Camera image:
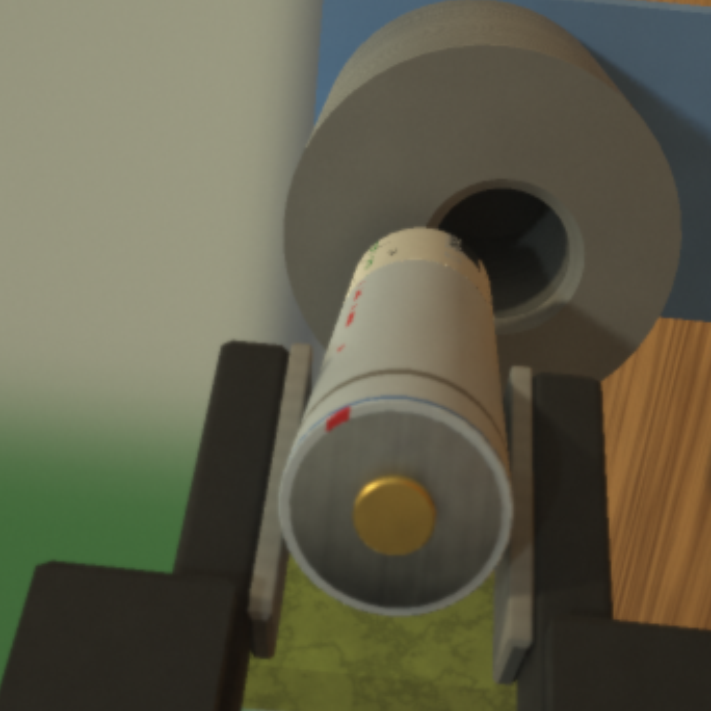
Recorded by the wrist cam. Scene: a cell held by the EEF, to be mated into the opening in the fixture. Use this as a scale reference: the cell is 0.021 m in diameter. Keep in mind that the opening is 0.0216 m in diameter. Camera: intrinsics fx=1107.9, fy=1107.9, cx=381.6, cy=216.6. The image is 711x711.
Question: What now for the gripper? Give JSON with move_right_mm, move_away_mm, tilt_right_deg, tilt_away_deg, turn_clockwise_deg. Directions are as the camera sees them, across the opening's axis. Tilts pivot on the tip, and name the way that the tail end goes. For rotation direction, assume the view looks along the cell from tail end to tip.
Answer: {"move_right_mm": 12.6, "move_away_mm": -2.6, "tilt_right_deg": 1, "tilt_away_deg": 6, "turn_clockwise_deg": 0}
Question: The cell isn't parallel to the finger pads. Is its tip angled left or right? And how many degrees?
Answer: 1.8° right
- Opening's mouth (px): (501, 258)
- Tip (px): (420, 295)
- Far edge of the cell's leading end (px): (425, 361)
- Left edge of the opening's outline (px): (431, 262)
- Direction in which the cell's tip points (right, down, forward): [0.07, -0.21, 0.98]
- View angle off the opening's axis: 20.3°
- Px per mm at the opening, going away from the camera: 6.1
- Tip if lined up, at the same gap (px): (503, 273)
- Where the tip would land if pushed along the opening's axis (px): (421, 279)
